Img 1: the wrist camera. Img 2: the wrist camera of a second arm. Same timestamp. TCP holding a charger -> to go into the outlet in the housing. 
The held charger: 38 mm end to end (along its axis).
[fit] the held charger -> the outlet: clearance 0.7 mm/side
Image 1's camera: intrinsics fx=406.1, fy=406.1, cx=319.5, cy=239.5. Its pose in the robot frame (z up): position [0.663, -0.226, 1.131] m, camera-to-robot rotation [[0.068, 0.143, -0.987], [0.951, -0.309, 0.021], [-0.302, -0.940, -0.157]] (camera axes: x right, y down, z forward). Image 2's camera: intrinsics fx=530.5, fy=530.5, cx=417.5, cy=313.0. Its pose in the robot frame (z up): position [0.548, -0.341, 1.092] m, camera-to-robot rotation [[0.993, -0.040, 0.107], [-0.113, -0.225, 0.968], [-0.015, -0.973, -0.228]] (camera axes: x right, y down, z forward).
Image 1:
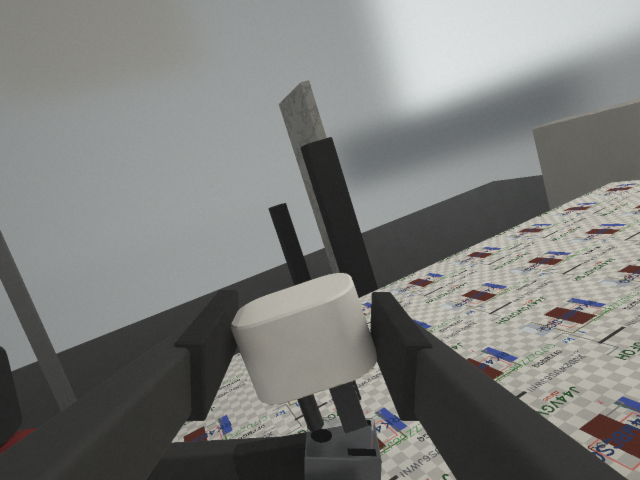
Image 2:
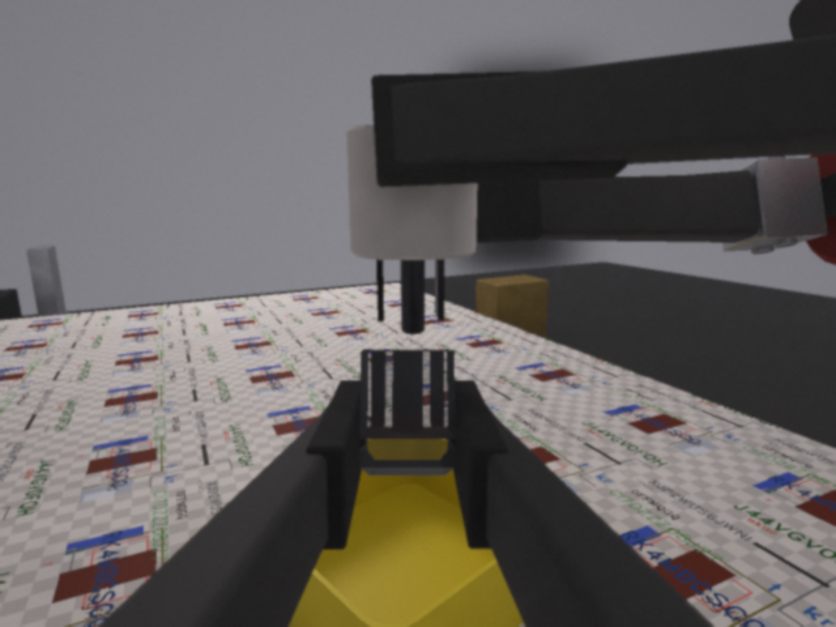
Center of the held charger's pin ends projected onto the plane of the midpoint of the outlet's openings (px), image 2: [411, 350]

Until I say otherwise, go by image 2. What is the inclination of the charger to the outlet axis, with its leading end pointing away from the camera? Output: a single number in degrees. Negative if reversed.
19.8

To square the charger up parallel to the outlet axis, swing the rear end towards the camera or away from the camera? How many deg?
19.8° away
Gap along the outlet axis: 5.4 mm
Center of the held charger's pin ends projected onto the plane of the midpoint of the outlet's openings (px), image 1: [336, 437]
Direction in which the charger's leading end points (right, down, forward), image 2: [0.00, 0.97, 0.25]
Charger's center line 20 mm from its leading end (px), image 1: [313, 357]
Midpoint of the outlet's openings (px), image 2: [407, 350]
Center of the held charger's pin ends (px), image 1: [336, 420]

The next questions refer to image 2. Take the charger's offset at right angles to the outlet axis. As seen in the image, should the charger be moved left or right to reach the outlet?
Left

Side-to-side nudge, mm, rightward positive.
-0.8 mm
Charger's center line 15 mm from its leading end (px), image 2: [411, 252]
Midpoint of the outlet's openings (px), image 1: [341, 436]
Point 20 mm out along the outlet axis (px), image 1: [344, 371]
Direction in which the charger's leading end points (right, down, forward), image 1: [0.32, 0.93, 0.17]

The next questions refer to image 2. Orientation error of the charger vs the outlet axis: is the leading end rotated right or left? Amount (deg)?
0.6° right

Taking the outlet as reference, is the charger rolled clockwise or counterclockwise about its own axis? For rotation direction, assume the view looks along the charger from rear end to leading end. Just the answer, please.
Counterclockwise
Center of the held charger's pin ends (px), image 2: [411, 324]
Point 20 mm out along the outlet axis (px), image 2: [408, 256]

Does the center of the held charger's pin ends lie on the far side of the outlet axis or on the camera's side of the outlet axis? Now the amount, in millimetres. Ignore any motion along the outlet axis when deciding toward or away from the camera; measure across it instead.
1.7 mm to the camera's side

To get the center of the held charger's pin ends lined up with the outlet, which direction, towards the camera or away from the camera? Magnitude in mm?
1.7 mm away
